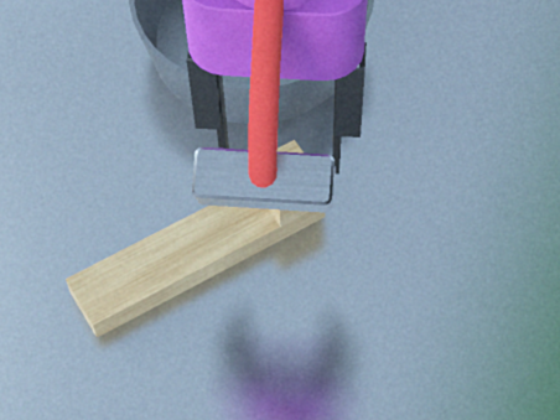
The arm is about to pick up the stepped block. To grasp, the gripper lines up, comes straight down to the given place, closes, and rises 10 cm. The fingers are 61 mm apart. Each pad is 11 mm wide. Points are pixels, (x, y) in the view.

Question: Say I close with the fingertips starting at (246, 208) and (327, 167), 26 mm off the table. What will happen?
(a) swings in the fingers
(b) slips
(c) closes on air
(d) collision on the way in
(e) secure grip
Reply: e
